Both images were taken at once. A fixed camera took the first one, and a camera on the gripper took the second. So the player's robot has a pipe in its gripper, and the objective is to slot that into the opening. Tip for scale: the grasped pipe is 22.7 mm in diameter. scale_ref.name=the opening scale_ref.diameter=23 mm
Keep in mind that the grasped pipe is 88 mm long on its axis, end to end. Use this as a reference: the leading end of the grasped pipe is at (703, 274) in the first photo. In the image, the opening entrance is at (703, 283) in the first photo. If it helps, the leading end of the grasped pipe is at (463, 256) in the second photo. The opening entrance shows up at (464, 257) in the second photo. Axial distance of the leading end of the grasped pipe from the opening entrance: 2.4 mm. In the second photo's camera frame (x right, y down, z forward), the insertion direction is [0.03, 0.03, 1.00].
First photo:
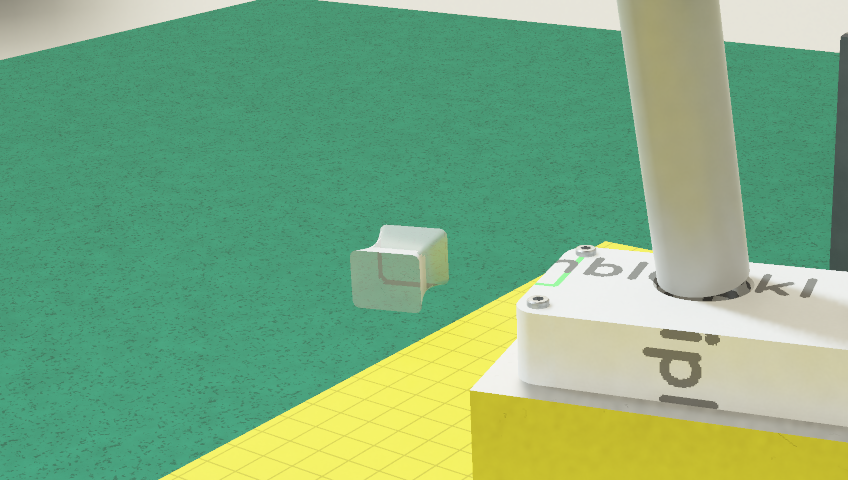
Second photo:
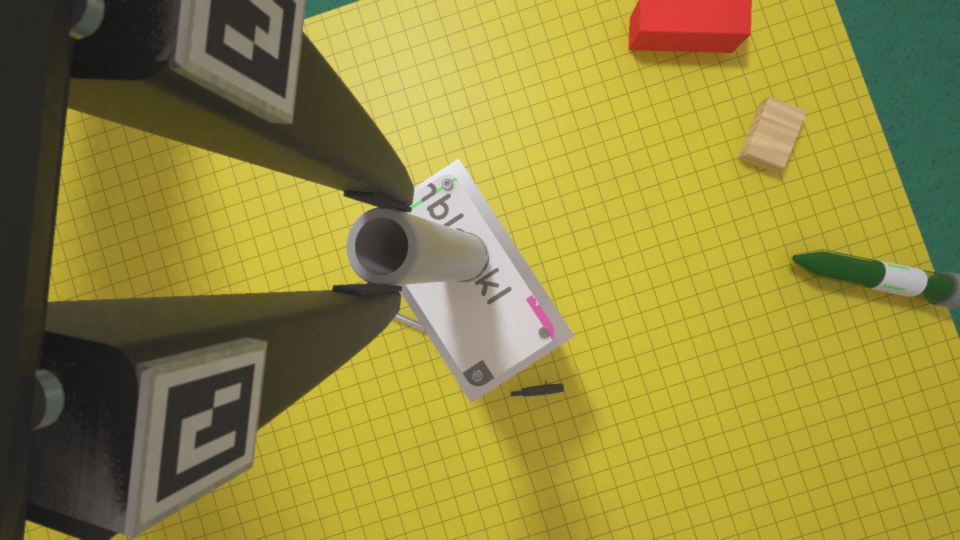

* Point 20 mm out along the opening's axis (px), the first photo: (704, 206)
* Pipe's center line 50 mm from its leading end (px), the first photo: (678, 86)
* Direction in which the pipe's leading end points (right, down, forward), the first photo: [0.19, 0.87, 0.44]
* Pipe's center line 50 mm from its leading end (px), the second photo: (427, 252)
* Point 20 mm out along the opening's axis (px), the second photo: (461, 254)
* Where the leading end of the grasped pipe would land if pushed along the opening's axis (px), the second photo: (463, 257)
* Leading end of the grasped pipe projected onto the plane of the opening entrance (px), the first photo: (702, 283)
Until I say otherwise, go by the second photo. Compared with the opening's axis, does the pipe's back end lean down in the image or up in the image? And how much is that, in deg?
Down, 1°
